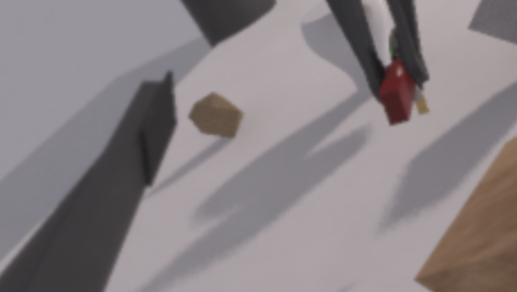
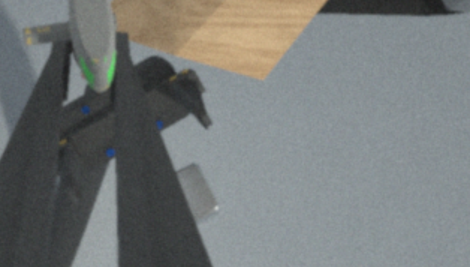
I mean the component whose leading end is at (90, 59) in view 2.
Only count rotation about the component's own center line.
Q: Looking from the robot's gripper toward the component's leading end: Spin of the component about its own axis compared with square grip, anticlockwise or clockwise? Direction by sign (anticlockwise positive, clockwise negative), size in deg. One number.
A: 11
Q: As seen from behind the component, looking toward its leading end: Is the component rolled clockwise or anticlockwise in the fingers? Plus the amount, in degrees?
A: 11° anticlockwise
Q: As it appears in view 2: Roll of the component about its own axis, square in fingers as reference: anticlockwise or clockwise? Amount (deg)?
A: 11° anticlockwise
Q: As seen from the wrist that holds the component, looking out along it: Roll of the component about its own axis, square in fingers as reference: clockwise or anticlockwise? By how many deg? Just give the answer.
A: 11° anticlockwise
